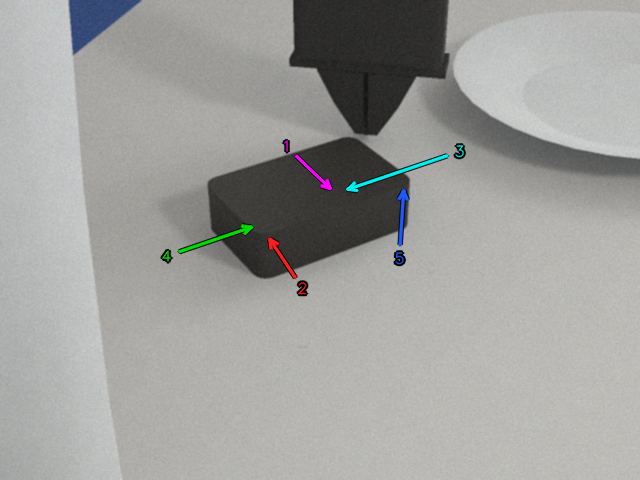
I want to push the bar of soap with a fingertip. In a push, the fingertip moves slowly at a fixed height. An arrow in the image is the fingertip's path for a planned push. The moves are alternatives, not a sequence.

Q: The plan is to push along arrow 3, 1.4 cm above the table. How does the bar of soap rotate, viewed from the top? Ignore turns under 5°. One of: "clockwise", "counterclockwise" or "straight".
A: straight

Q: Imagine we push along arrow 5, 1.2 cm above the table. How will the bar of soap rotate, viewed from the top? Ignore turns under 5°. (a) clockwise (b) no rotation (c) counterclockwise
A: c

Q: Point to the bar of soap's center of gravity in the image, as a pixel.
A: (309, 203)
